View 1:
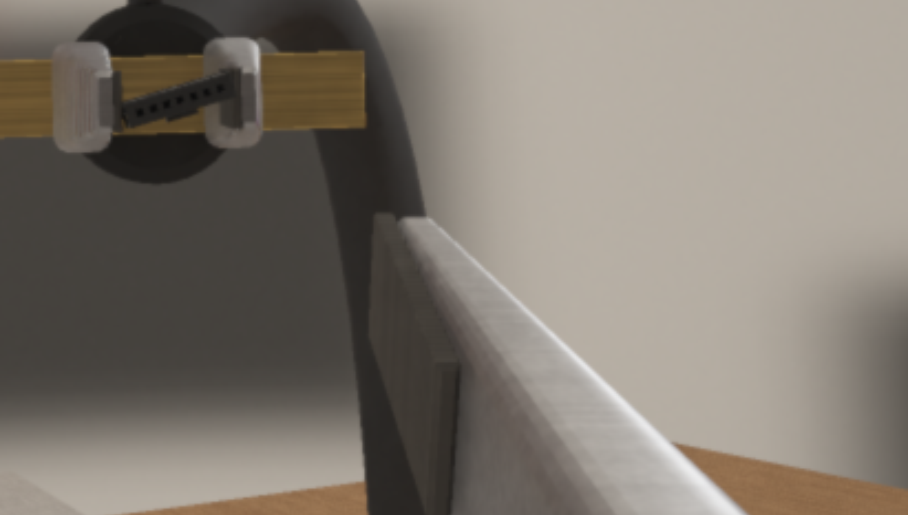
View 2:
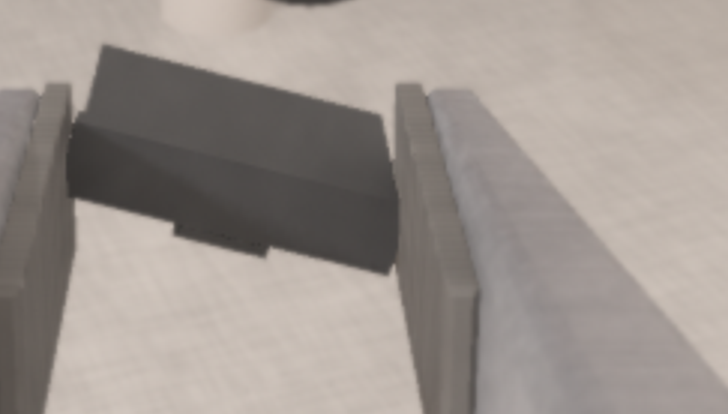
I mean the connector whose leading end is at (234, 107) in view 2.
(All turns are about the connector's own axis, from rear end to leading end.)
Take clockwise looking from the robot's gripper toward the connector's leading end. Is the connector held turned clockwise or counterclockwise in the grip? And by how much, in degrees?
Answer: Clockwise, 15.2°
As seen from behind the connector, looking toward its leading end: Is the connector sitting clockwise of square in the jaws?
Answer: Yes
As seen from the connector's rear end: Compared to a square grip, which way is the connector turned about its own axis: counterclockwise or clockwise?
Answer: Clockwise
